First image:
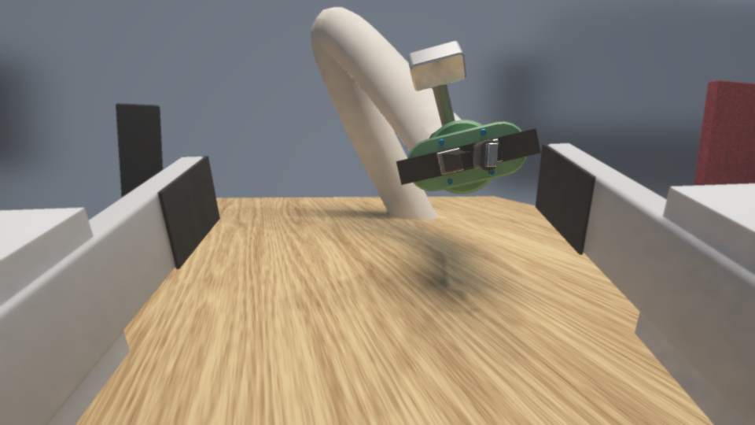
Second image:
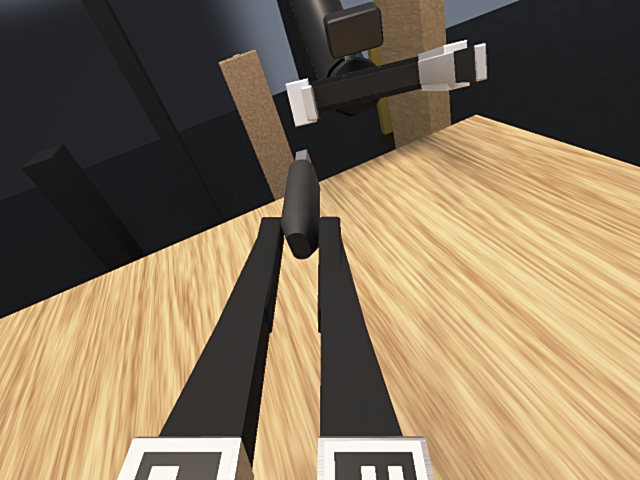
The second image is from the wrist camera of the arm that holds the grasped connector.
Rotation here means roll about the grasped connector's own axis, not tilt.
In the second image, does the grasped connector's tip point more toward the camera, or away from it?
away

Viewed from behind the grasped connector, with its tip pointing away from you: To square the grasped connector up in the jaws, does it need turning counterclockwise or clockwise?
clockwise

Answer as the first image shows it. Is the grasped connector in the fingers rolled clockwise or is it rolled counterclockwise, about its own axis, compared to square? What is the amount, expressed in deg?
clockwise, 16°
